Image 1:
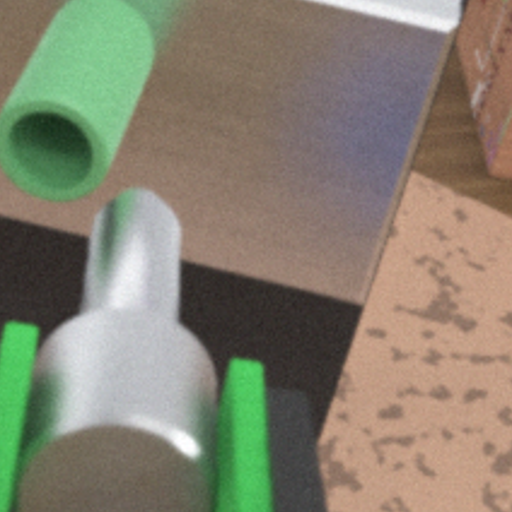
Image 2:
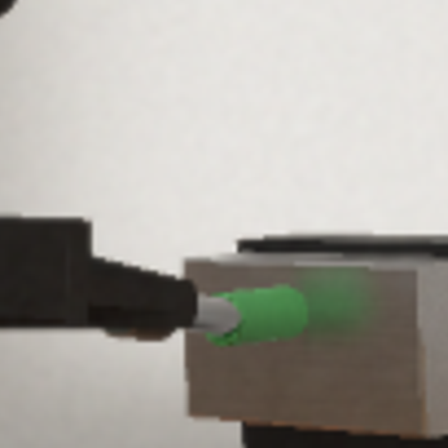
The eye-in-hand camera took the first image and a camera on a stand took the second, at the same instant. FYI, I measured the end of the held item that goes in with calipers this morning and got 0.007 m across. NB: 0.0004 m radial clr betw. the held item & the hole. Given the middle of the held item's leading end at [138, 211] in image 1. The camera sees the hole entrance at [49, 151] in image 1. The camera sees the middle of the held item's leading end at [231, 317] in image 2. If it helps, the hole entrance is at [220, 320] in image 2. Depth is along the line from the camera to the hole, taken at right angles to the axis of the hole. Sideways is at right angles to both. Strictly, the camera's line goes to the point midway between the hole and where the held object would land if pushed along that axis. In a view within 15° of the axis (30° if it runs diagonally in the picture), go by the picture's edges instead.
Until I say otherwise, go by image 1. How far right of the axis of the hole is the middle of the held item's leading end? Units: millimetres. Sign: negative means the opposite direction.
9

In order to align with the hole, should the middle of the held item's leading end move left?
yes

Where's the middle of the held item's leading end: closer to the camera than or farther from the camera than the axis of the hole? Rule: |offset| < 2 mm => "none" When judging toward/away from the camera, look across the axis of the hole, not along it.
closer

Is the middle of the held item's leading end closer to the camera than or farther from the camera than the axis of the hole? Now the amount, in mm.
closer, 4 mm

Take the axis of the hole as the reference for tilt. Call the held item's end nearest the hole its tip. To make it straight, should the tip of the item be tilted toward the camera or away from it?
The tip should be tilted 10° toward the camera.

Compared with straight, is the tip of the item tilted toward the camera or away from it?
The tip is tilted 10° away from the camera.

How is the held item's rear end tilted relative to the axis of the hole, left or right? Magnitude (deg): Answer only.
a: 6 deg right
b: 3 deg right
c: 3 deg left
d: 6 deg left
a

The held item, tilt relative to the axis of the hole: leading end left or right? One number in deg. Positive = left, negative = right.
6
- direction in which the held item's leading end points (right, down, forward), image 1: [0.03, -0.60, 0.80]
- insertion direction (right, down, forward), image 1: [0.19, -0.67, 0.71]
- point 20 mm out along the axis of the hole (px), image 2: [153, 328]
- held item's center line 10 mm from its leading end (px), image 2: [203, 314]
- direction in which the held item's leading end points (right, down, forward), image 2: [0.67, 0.11, 0.74]
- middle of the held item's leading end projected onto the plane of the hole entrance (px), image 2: [257, 314]
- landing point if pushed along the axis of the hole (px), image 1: [156, 162]
